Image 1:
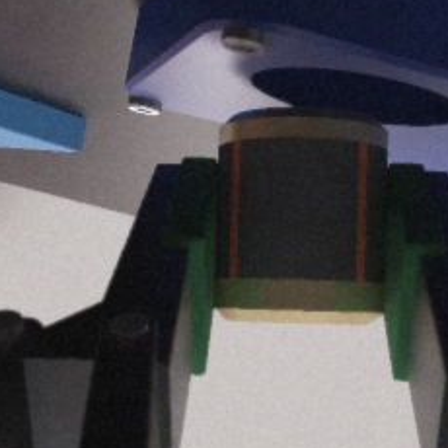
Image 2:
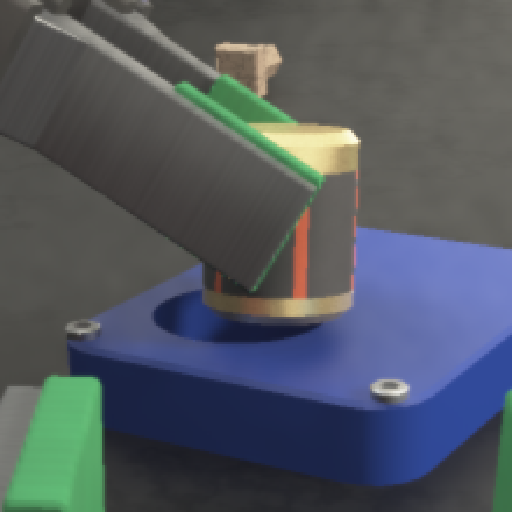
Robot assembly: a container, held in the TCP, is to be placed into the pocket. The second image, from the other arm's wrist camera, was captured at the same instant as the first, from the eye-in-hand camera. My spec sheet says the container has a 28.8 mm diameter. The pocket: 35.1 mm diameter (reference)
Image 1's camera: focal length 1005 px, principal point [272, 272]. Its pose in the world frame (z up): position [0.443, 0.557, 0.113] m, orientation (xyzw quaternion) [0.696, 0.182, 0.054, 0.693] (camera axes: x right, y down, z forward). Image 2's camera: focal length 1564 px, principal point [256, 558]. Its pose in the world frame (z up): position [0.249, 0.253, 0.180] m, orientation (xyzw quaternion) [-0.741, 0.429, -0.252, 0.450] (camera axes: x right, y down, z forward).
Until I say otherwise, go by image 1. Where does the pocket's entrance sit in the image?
[356, 99]
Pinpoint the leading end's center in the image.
[303, 120]
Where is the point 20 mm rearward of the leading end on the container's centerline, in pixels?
[300, 238]
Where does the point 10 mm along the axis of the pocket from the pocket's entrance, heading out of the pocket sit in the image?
[346, 159]
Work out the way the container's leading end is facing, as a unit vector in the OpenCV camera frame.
[0.03, -1.00, 0.03]
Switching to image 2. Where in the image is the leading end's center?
[277, 312]
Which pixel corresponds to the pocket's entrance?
[240, 313]
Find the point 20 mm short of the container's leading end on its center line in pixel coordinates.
[280, 206]
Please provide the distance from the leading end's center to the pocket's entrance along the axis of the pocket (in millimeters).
3
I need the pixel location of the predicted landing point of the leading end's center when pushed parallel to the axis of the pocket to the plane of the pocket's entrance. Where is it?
[277, 328]
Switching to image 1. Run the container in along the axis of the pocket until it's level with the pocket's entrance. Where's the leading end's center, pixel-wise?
[307, 102]
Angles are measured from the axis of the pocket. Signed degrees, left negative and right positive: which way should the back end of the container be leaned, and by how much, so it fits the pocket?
-8°
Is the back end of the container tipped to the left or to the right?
right
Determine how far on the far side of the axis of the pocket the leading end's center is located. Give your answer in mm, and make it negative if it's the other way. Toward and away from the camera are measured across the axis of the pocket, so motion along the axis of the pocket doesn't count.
9
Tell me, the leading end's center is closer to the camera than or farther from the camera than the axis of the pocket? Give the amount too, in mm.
9 mm farther
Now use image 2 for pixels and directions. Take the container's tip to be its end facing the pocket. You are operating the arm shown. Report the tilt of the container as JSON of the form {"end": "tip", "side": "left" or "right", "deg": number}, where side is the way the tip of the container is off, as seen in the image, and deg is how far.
{"end": "tip", "side": "left", "deg": 2}
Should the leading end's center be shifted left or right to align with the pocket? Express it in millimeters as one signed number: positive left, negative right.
7
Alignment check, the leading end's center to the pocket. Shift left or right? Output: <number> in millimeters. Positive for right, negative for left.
-7
